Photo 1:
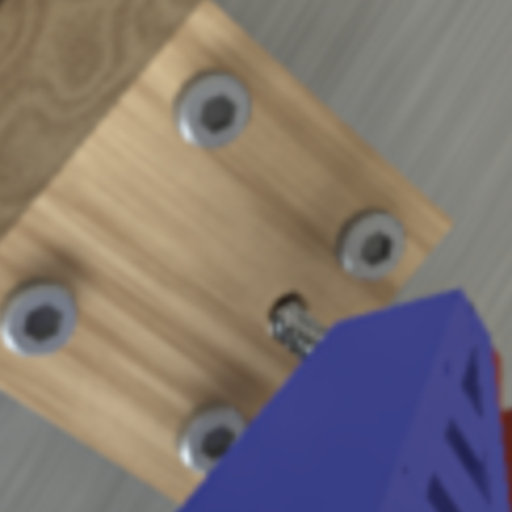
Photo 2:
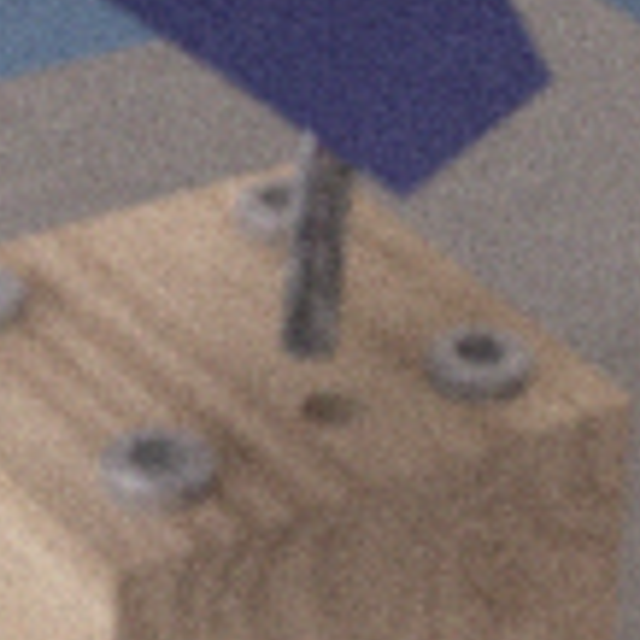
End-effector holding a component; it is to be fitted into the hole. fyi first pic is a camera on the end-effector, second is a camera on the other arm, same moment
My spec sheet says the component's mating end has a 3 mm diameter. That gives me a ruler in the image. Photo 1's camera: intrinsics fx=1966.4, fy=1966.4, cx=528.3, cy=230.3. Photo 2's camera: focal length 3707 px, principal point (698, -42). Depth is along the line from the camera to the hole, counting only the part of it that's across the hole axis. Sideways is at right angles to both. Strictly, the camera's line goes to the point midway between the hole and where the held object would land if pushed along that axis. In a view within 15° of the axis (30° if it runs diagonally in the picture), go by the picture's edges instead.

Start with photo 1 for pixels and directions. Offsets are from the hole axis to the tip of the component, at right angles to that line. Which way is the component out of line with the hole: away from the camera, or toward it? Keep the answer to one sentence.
It is out of line toward the camera.
